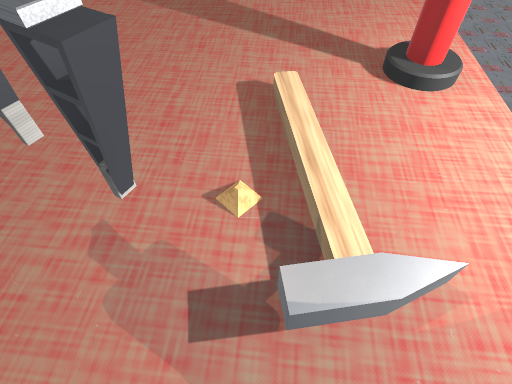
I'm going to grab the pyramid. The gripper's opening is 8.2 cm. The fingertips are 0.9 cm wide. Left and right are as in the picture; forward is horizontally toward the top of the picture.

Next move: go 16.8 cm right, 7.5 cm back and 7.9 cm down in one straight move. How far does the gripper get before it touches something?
About 10.6 cm
